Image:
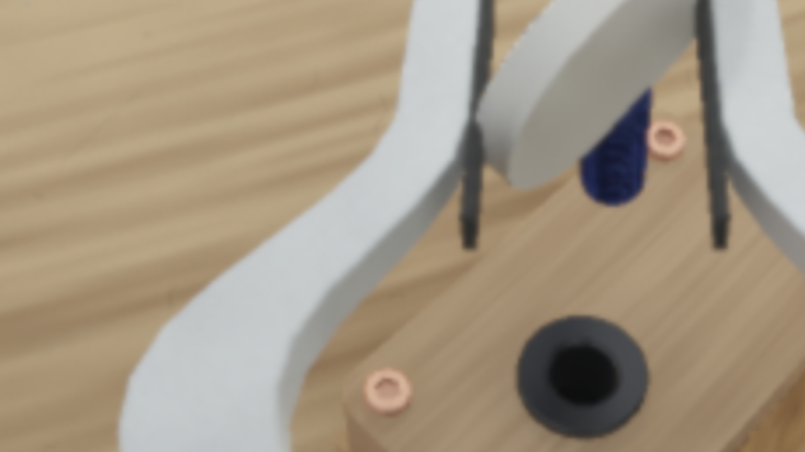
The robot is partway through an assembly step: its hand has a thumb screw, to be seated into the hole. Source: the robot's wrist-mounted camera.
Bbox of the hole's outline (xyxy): [549, 342, 616, 403]
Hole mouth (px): (583, 372)
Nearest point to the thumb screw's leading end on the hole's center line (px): (606, 289)
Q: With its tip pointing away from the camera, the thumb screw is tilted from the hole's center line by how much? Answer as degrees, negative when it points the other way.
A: +9
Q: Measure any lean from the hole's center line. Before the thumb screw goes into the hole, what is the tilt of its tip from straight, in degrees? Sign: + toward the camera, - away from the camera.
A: -9°
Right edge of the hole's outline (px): (616, 380)
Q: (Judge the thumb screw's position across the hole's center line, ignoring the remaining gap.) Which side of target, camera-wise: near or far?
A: Far.
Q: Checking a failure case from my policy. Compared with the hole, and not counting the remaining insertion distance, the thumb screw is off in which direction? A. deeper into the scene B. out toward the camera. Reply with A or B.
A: A
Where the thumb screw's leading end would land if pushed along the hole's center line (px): (589, 271)
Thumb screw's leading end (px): (612, 177)
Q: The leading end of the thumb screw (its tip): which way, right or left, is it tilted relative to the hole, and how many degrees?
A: Right, 4°
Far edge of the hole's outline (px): (590, 343)
